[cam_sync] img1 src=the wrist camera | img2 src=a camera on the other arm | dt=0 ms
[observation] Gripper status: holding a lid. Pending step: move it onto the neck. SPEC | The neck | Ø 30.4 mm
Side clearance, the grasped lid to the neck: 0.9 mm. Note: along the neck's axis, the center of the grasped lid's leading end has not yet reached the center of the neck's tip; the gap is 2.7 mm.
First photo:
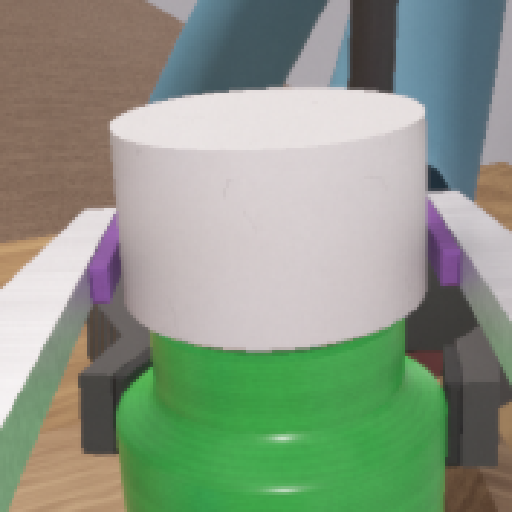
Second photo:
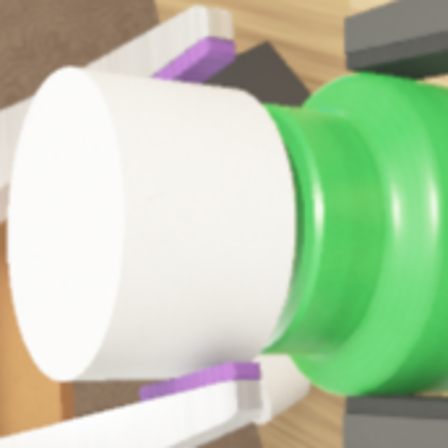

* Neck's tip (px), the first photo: (276, 302)
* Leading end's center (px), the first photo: (275, 288)
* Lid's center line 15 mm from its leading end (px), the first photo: (269, 163)
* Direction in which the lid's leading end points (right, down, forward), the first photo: [0.06, 0.98, 0.17]
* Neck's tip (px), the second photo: (250, 230)
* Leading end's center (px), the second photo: (221, 234)
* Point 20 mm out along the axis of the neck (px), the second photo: (95, 222)
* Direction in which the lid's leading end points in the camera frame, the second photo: [0.83, -0.01, 0.56]
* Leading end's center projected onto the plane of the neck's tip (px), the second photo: (240, 235)
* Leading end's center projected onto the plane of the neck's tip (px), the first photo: (276, 310)
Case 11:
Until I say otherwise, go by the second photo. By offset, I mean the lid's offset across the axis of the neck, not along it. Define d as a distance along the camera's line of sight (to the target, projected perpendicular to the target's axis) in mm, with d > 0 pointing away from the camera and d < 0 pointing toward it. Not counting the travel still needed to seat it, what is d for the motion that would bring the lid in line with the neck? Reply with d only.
-2.3
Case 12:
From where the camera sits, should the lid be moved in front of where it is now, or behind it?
in front
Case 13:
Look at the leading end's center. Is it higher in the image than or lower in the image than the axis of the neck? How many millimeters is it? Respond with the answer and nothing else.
0.6 mm lower
